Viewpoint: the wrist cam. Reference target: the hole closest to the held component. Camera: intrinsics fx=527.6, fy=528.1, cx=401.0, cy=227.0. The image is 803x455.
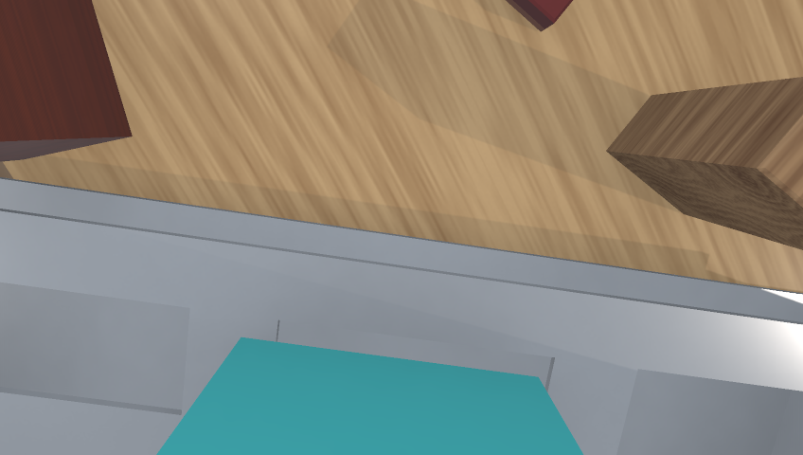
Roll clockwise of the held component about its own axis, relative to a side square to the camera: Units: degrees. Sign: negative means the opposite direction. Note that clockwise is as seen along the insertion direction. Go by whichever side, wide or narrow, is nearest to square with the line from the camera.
6

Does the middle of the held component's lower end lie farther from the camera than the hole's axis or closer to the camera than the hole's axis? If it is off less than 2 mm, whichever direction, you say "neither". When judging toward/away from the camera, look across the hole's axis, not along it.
neither

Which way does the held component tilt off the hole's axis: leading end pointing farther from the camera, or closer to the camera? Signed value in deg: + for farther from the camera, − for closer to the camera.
0

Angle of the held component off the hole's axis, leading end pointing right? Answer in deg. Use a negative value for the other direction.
0
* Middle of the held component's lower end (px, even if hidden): x=382, y=411
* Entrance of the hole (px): x=409, y=392
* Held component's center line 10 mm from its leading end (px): x=381, y=442
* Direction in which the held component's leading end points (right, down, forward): [-0.02, -0.19, 0.98]
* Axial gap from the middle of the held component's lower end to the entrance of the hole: 8.1 mm
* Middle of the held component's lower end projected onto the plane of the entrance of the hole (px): x=383, y=389
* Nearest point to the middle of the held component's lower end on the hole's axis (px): x=410, y=413
